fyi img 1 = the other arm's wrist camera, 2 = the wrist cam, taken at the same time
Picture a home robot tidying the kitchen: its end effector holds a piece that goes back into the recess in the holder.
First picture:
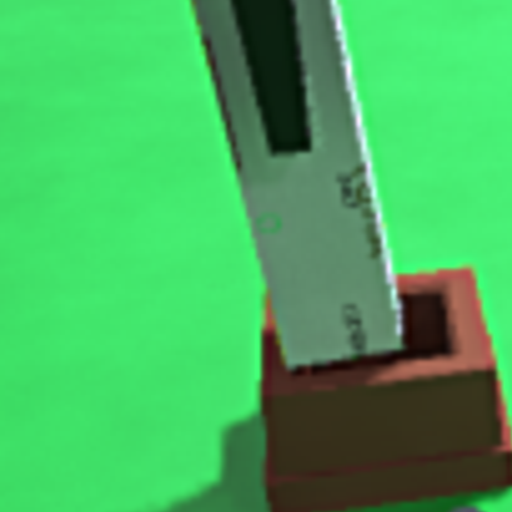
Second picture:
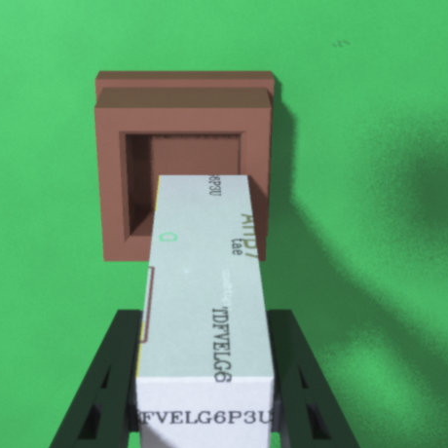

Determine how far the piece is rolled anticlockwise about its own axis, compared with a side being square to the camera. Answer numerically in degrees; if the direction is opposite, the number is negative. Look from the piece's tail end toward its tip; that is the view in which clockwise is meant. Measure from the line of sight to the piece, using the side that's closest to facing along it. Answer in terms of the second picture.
0

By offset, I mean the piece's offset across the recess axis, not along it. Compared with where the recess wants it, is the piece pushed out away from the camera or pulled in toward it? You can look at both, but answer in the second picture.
Pushed out

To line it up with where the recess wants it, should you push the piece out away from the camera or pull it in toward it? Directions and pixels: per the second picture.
Pull in

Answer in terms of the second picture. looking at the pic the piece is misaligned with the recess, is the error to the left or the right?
to the right

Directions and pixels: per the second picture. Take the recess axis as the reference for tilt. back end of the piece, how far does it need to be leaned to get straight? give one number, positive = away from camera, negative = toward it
-3°

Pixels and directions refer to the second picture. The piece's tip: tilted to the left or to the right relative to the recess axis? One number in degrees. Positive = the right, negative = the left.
0
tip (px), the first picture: (344, 332)
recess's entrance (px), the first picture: (373, 326)
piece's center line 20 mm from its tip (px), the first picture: (321, 232)
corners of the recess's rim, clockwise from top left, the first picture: (298, 301), (441, 284), (453, 352), (298, 372)
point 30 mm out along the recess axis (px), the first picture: (349, 173)
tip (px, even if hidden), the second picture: (203, 212)
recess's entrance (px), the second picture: (183, 189)
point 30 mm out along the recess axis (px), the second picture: (179, 252)
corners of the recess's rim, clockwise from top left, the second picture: (124, 136), (241, 136), (239, 238), (129, 238)
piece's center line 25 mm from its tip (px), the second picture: (203, 272)
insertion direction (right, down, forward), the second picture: [0.00, -0.39, 0.92]
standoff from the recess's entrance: 2 mm
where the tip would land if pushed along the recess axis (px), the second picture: (203, 208)
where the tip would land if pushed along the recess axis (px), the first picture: (345, 341)

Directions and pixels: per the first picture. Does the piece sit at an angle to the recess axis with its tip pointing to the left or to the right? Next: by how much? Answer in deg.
3° right

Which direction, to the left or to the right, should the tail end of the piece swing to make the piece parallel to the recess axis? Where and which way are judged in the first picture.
right
